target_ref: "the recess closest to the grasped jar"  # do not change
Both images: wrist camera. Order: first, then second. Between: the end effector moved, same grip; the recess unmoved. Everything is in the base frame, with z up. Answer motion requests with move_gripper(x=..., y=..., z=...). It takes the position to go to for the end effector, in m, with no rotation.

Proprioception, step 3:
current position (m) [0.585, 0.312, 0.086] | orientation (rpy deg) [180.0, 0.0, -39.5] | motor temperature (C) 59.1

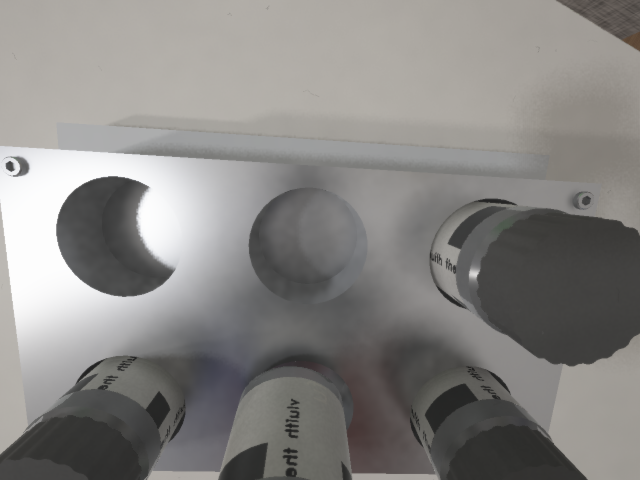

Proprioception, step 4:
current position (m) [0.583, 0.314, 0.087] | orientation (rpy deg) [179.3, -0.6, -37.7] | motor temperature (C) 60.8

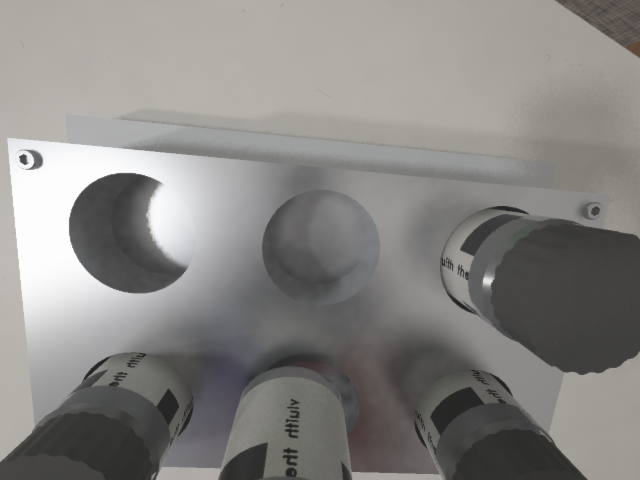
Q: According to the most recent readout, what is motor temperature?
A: 60.8 C
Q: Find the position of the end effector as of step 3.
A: [0.585, 0.312, 0.086]
